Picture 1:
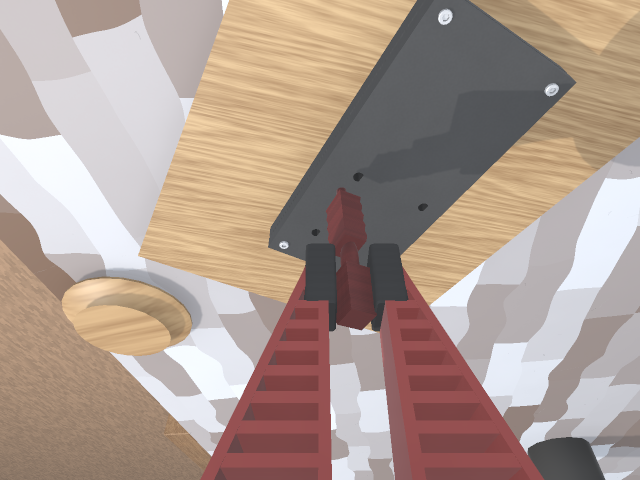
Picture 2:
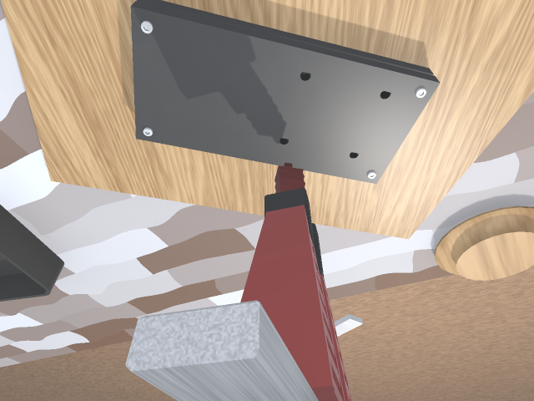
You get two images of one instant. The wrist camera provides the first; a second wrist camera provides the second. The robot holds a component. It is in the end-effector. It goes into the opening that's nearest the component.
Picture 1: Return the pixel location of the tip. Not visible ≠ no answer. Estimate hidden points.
(341, 191)
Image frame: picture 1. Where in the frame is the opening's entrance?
(358, 177)
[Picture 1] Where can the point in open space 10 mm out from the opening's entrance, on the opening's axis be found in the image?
(360, 193)
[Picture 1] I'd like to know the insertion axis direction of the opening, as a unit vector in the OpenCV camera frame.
[0.00, -0.71, 0.71]
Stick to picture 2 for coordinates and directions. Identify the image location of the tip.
(288, 164)
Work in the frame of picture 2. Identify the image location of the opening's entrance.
(284, 140)
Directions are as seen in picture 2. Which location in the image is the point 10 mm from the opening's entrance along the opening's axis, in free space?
(284, 154)
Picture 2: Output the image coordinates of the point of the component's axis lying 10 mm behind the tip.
(289, 178)
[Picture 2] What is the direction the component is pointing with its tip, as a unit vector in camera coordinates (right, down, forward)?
[0.00, -0.68, 0.73]
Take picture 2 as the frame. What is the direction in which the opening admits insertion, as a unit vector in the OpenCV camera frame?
[0.00, -0.71, 0.70]
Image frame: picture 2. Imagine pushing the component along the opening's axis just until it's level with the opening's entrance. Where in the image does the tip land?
(287, 152)
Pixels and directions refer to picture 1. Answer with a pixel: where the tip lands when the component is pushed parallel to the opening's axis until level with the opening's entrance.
(340, 176)
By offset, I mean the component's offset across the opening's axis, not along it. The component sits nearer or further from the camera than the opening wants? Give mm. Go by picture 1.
Nearer, 1.0 mm.
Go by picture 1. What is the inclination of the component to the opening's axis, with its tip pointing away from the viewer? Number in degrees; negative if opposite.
-1.3
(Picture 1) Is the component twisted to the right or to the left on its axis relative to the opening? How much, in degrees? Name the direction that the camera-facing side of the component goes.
Hard to tell from this view: probably between 14.0° left and 14.0° right. I'd look again from closer, or from another side.
